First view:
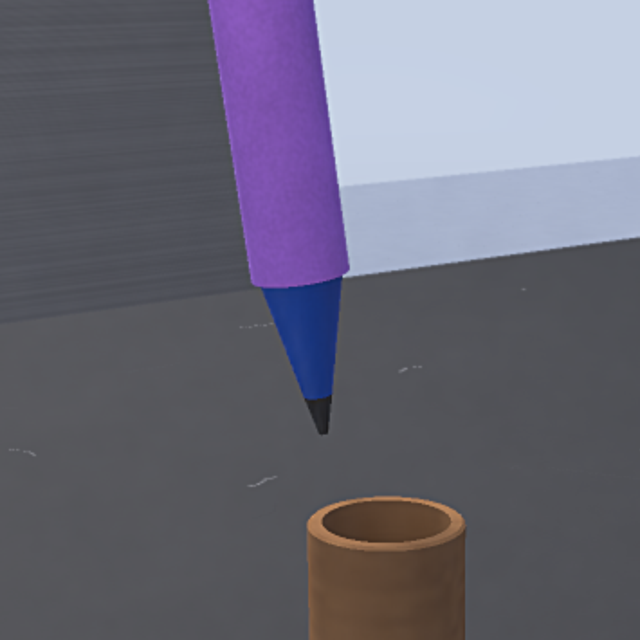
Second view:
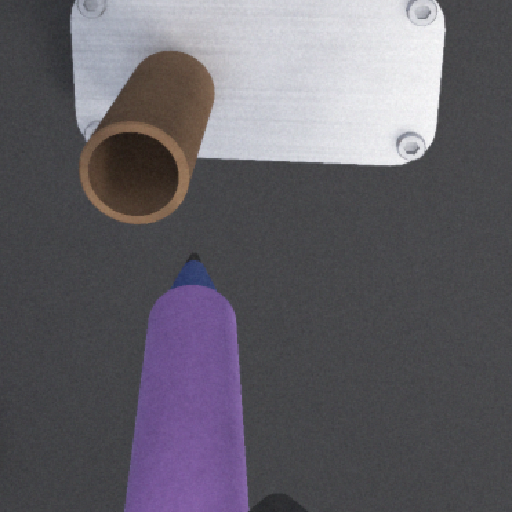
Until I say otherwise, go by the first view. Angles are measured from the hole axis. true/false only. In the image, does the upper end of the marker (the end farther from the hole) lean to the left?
true
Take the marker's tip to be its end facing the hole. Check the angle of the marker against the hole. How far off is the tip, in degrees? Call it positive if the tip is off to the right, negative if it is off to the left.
+7°
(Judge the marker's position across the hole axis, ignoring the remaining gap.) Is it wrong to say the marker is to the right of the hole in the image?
Yes
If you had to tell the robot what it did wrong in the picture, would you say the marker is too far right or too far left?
I'd say it's too far left.
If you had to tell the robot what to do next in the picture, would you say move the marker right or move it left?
I'd say move it right.
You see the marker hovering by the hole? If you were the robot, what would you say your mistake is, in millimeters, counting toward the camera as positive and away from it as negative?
-14 mm
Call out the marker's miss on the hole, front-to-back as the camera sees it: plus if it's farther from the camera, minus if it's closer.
+14 mm
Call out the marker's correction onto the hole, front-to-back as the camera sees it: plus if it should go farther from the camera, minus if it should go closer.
-14 mm
